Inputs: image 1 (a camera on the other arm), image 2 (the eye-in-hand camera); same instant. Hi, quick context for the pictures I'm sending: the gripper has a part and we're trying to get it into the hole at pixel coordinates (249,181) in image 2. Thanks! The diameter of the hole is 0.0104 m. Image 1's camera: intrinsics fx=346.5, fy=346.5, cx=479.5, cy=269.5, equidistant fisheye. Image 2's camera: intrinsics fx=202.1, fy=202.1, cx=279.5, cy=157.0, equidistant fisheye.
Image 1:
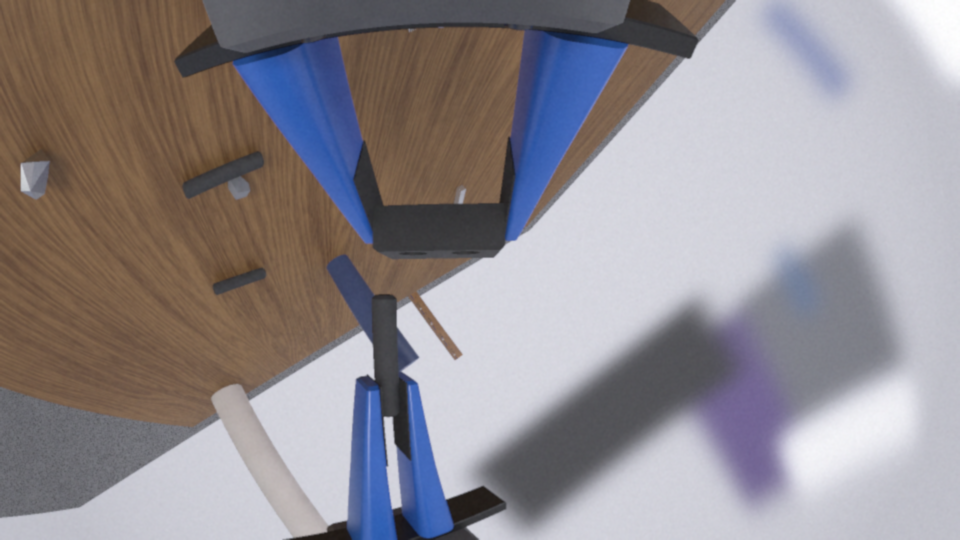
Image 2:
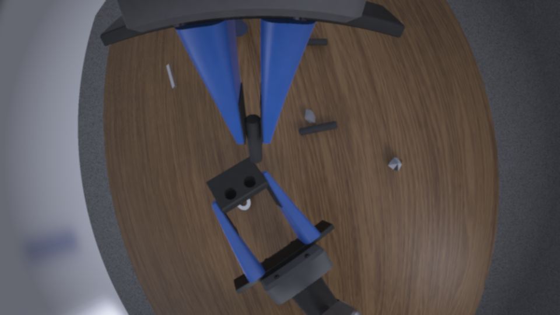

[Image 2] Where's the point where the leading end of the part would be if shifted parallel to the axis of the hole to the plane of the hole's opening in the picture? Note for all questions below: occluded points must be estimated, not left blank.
[256, 165]
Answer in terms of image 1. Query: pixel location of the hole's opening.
[412, 253]
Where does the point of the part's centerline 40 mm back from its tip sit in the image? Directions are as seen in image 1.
[387, 392]
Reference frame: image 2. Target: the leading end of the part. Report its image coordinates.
[256, 158]
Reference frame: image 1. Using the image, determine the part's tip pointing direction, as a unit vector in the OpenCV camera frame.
[0.01, -1.00, -0.01]
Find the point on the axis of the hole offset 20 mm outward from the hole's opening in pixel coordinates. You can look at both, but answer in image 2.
[248, 173]
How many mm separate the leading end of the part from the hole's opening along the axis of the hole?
14.7 mm
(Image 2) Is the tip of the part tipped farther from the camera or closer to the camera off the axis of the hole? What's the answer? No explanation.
closer
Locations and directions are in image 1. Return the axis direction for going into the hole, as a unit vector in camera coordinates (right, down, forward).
[-0.02, -1.00, 0.07]
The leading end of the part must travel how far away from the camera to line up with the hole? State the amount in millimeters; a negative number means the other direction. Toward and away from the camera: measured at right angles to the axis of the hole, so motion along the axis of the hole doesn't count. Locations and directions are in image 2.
-13.4
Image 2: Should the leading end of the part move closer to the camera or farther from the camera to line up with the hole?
closer
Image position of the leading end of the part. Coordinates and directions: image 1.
[384, 294]
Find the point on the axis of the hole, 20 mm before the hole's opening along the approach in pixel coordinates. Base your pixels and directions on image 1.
[413, 309]
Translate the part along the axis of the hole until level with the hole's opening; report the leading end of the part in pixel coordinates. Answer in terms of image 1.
[384, 256]
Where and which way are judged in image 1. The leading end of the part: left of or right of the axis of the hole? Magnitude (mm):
left, 10.9 mm
